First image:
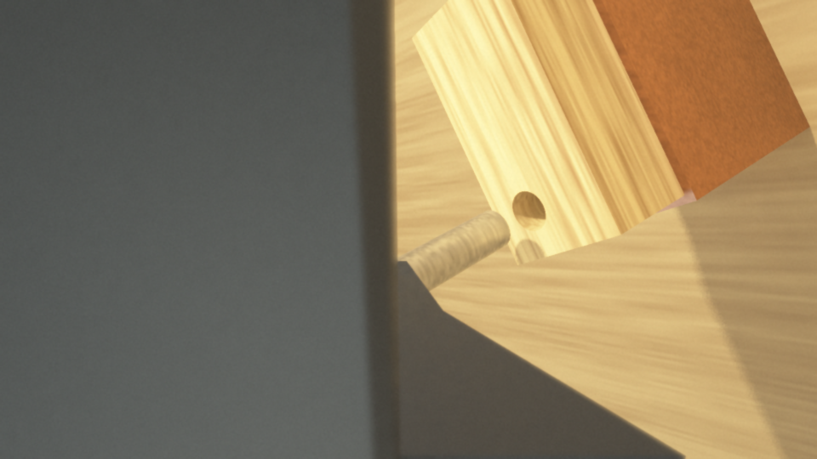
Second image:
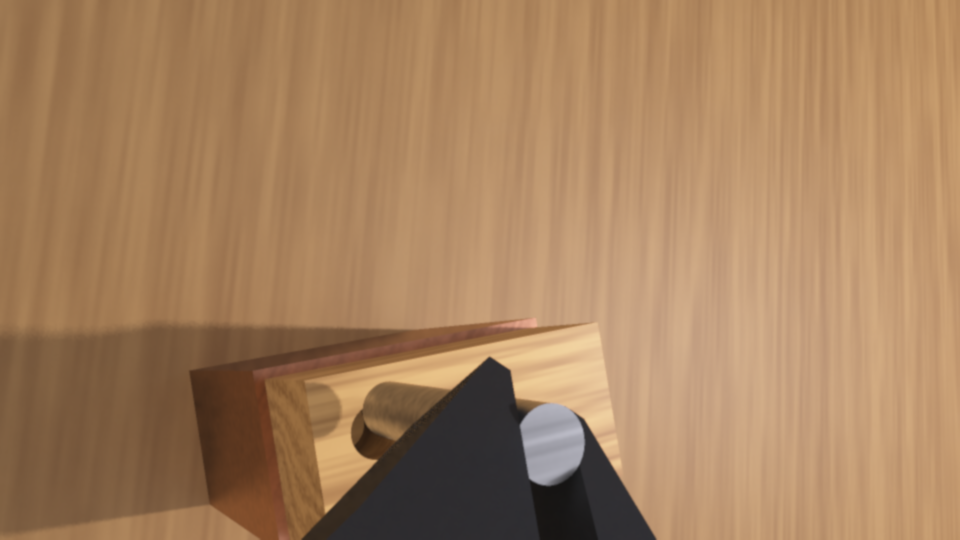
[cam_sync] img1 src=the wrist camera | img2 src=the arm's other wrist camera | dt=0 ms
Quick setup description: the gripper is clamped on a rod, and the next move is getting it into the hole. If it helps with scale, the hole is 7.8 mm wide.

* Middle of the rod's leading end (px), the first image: (494, 228)
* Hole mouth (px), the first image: (528, 211)
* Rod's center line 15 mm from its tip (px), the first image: (437, 261)
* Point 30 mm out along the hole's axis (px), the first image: (404, 273)
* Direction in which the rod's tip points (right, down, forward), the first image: [0.73, -0.36, 0.58]
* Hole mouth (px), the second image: (377, 431)
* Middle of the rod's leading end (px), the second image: (388, 409)
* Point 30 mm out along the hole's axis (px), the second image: (480, 449)
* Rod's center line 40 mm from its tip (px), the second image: (548, 443)
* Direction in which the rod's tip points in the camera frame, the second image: [-0.46, 0.07, 0.89]
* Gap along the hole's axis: 6.3 mm
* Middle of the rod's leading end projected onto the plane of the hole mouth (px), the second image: (371, 407)
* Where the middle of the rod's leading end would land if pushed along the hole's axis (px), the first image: (516, 217)
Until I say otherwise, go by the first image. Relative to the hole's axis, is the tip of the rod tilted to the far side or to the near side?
Far side
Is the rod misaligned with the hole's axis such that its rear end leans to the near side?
Yes
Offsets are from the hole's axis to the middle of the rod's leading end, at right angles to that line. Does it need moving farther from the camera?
No.
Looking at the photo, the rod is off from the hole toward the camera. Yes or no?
No
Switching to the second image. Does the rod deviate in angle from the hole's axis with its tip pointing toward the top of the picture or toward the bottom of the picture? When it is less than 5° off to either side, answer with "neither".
neither
